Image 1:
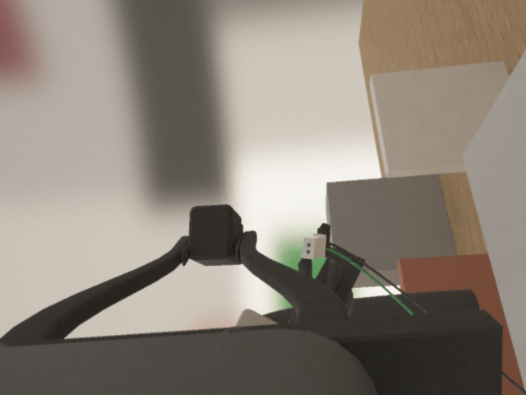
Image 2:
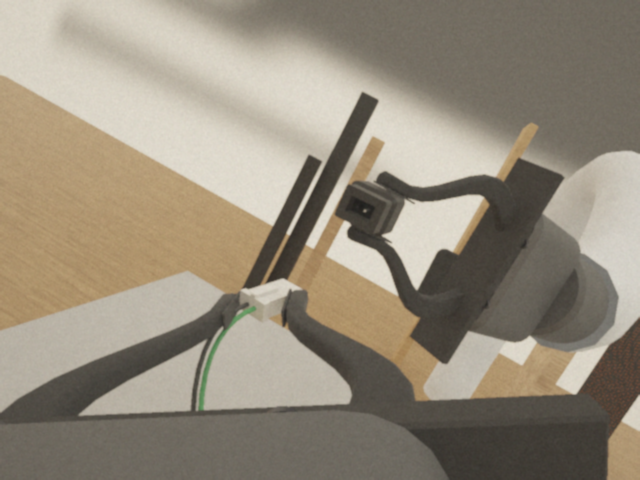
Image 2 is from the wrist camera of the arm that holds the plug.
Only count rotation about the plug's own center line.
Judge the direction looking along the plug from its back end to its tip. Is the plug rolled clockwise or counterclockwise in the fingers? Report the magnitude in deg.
16 degrees clockwise
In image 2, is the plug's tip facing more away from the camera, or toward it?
Away
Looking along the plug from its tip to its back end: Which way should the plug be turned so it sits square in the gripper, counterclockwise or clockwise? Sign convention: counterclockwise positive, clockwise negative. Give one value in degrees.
-16
